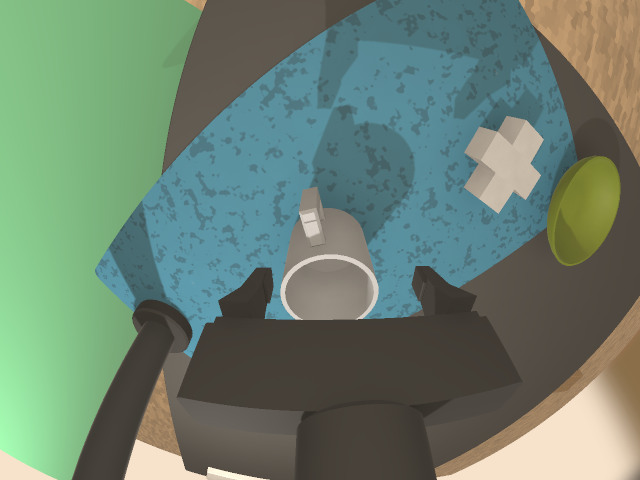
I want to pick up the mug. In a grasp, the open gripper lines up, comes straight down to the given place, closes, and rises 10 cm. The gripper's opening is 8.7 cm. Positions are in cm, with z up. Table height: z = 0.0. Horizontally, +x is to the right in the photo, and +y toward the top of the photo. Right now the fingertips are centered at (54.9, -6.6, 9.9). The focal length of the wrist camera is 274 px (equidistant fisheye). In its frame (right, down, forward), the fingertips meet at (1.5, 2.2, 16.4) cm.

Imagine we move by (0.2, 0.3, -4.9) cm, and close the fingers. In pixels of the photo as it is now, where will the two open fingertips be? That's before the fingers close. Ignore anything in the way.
(284, 235) and (398, 234)

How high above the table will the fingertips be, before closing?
5.1 cm

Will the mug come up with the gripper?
Yes

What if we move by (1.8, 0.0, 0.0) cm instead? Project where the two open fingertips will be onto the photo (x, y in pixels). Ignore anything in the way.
(302, 276) and (439, 273)

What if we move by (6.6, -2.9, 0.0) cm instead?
(375, 311) and (484, 303)

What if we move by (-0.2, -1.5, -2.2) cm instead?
(276, 274) and (398, 273)

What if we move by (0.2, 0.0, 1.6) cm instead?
(271, 293) and (422, 290)
